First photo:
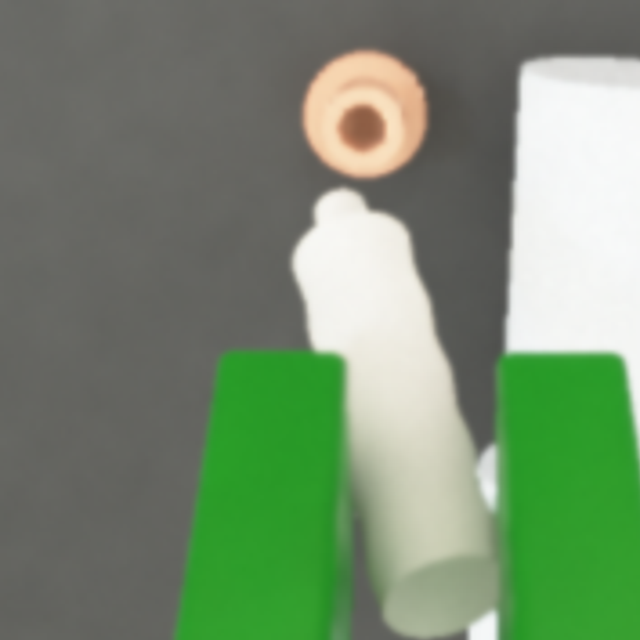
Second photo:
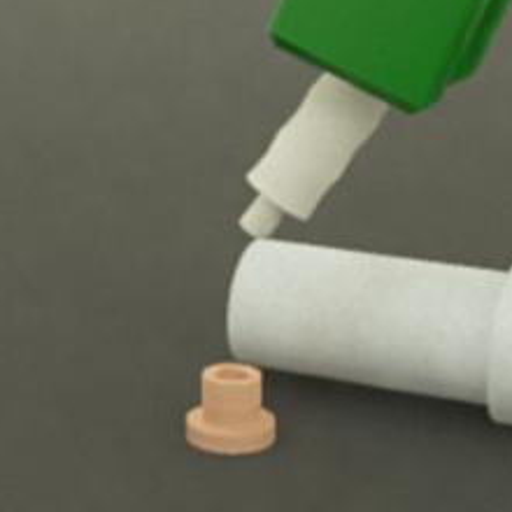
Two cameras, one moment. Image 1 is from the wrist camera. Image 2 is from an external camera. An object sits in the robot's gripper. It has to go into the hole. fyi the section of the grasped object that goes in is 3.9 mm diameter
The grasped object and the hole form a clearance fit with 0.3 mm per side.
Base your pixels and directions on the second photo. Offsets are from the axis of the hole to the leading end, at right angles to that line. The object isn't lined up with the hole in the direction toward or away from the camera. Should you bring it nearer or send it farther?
Farther
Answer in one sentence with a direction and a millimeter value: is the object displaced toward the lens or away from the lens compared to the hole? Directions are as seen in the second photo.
It is displaced 2.0 mm toward the lens.
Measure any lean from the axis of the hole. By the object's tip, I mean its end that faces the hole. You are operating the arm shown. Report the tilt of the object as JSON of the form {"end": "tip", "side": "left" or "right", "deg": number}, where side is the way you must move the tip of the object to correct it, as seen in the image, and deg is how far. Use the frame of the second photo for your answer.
{"end": "tip", "side": "right", "deg": 34}
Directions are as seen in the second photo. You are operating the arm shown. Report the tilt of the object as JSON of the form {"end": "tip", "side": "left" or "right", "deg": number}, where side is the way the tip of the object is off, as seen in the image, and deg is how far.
{"end": "tip", "side": "left", "deg": 34}
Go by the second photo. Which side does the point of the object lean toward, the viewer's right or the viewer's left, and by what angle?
The viewer's left, 34°
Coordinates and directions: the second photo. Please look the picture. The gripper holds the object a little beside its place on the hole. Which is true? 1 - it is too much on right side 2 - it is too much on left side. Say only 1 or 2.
1
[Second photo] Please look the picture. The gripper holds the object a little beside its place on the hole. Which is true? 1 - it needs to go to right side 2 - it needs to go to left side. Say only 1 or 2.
2
